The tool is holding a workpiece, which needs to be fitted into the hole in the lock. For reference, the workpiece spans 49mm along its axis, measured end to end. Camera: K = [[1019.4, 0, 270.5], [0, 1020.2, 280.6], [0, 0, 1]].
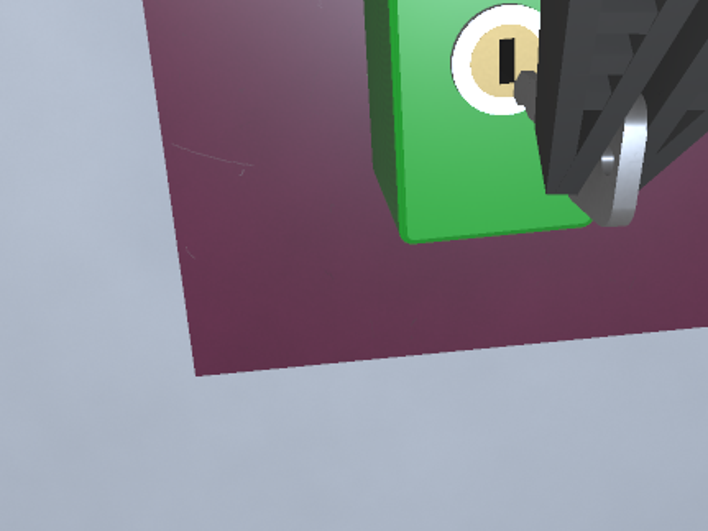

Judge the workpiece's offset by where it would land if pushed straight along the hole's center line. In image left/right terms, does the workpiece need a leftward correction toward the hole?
Yes
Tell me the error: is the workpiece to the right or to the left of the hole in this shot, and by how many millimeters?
To the right, 1 millimeter
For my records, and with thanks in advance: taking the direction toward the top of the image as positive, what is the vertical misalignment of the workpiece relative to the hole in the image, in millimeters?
-3 mm
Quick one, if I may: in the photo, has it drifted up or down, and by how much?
Down, 3 mm
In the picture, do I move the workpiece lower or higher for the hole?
Move it higher in the picture.
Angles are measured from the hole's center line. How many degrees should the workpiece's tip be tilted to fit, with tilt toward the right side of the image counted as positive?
2.8°
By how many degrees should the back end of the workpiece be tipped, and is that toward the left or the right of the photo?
2.8°, toward the left.
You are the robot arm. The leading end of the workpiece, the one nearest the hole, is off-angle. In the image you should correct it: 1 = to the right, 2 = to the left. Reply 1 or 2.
1
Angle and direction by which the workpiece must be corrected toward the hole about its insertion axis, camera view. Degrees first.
5.8° counterclockwise
